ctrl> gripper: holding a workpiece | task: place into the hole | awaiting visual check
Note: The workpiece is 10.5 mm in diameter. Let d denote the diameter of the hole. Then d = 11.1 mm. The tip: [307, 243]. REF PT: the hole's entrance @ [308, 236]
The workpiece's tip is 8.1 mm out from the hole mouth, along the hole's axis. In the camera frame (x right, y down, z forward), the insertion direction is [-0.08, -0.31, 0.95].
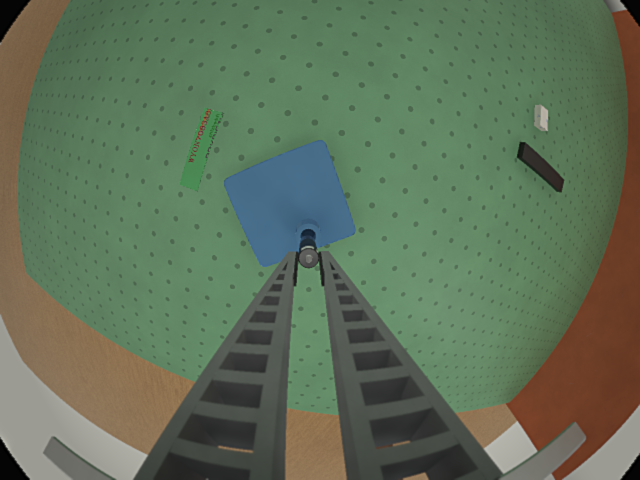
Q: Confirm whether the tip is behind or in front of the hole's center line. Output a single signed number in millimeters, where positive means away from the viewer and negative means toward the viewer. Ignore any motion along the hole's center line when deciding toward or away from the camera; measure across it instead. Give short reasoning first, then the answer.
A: Tip at [307, 243], hole at [308, 236]
Gap along the axis ≈ 8.1 mm
Pushed straight in, it lands at [307, 239]
Its miss has a component of 3.1 px away from the viewer
Scale that way ≈ 1.35 px/mm
Offset = 3.1 / 1.35 = 2.3 mm
So: 2.3

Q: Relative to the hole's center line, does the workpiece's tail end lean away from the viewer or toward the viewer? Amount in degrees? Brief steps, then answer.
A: If it were straight, the workpiece would be seen about 19° from end-on
It's seen about 10° from end-on
Its tail end leans 19 - 10 = 9° toward the viewer, so its tip points away from the viewer
So: toward, 9 deg

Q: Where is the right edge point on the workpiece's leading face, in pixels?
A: [315, 242]

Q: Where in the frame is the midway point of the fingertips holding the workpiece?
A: [308, 255]

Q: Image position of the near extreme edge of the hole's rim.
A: [308, 228]

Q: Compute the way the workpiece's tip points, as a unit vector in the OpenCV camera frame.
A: [-0.09, -0.16, 0.98]

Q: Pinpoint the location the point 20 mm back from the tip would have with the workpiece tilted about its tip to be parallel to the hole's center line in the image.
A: [307, 253]
